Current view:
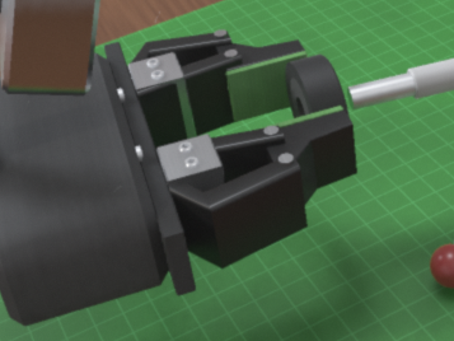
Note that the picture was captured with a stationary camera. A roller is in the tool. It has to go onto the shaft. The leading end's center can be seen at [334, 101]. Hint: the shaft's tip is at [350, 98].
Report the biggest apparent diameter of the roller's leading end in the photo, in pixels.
99
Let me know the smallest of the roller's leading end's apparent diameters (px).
23
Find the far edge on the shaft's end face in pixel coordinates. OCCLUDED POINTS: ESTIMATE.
[348, 99]
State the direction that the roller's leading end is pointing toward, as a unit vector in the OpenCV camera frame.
[0.95, -0.25, 0.19]
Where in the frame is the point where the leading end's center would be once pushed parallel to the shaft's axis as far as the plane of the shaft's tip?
[349, 97]
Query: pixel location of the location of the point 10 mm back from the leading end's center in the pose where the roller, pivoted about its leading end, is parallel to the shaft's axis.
[305, 108]
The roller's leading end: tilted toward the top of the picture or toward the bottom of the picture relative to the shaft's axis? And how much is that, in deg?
2 deg up
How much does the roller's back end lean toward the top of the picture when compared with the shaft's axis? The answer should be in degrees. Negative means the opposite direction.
-2
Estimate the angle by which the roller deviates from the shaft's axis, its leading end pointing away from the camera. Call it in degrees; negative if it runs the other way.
+4
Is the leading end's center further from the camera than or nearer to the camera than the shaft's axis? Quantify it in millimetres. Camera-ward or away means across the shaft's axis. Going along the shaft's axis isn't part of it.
Can't tell exactly from this view: somewhere between 7.0 mm nearer and 4.0 mm further. I'd look again from closer, or from another side.
